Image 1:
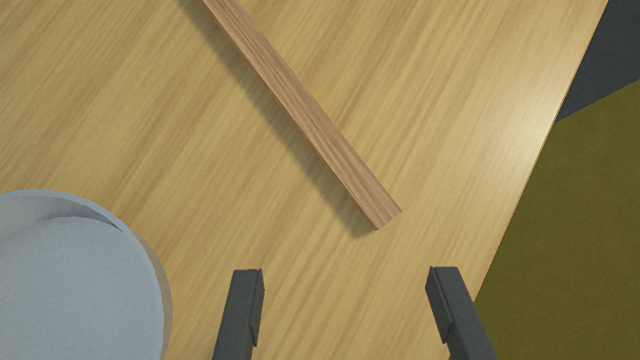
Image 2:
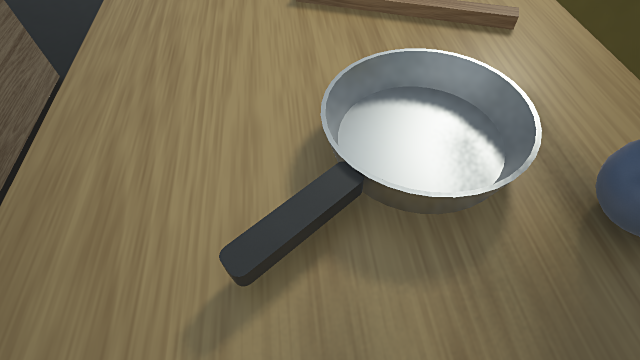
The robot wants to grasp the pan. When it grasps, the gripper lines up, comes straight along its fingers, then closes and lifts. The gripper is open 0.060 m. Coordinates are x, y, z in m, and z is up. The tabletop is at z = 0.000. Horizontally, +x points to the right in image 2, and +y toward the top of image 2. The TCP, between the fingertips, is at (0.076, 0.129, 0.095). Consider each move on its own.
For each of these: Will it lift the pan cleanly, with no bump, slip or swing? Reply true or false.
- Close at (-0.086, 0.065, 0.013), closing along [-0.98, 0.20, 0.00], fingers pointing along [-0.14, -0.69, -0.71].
false
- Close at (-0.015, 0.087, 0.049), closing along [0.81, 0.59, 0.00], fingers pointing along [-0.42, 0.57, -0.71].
false
